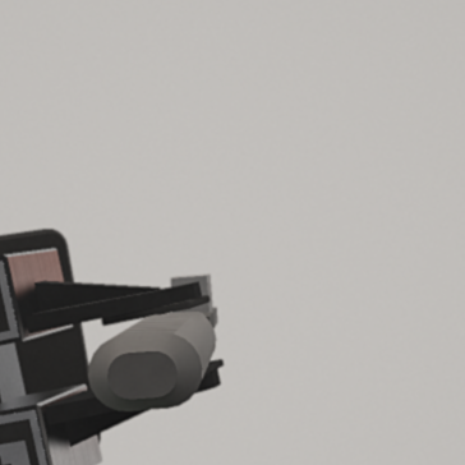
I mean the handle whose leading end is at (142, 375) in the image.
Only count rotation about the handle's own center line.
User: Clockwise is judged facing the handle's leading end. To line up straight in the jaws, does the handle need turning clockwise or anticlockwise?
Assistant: Anticlockwise
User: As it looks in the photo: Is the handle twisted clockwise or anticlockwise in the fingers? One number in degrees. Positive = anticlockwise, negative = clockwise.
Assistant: -8
